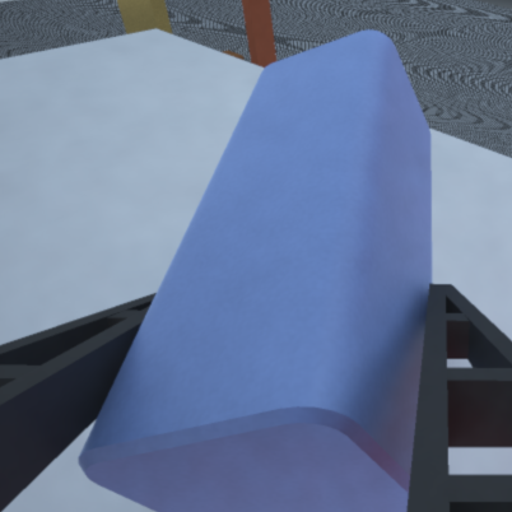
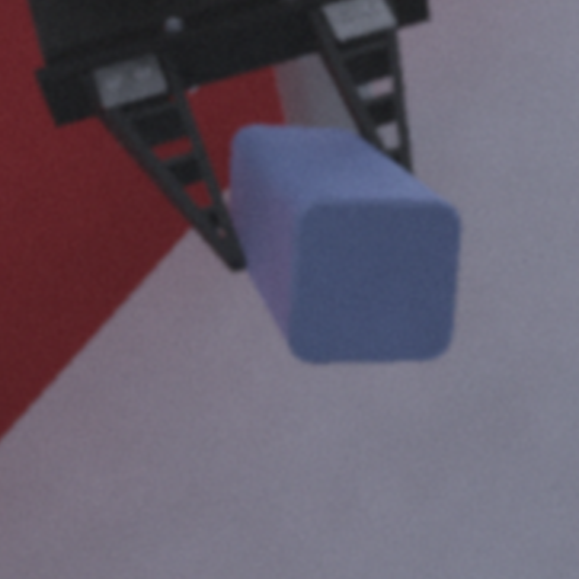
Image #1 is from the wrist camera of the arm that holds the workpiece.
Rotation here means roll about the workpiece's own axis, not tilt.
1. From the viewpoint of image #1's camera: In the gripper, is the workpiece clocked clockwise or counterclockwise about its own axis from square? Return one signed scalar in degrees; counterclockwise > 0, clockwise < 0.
+20

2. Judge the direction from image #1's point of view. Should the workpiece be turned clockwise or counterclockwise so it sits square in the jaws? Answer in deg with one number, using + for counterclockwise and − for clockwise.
-20

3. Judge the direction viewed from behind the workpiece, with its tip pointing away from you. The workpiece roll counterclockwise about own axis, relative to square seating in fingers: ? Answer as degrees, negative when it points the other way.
+20
